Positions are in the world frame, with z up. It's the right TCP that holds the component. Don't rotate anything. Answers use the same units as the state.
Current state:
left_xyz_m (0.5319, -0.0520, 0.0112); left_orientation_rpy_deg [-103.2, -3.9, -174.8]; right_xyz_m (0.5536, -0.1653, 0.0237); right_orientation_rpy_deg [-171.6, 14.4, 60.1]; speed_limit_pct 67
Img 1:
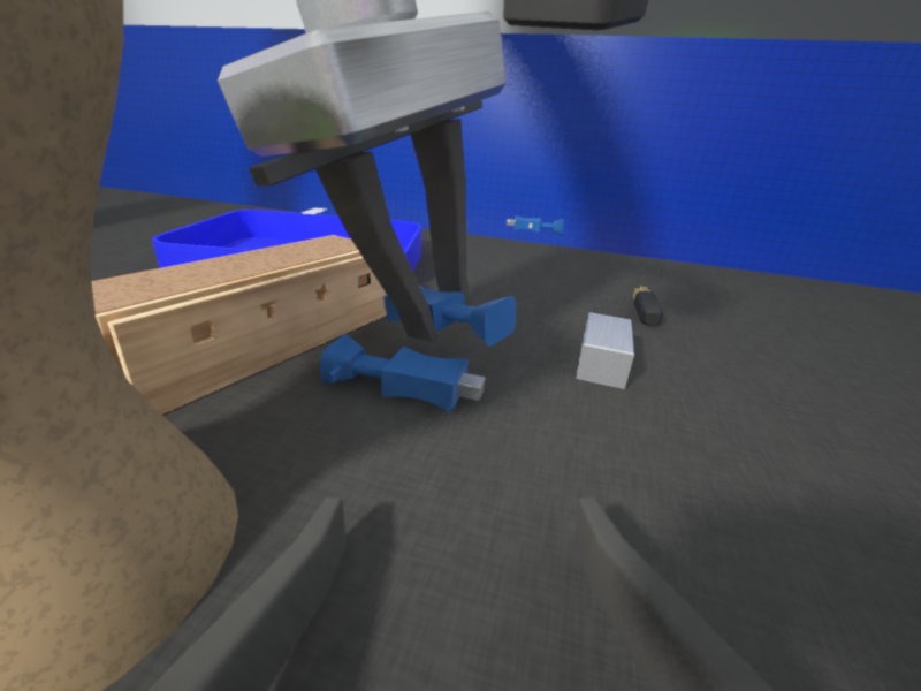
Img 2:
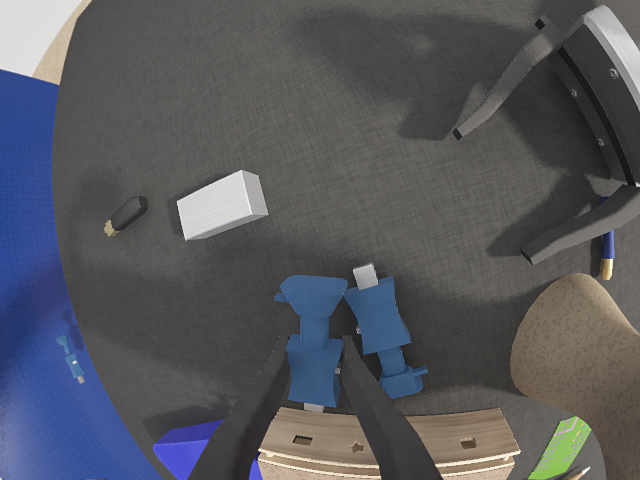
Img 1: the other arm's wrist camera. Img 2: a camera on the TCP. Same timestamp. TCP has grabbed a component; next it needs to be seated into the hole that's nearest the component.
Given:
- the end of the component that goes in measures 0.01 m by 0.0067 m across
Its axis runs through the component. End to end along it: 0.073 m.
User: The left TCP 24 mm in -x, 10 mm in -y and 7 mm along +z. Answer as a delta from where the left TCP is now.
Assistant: (-0.0240, -0.0100, 0.0070)
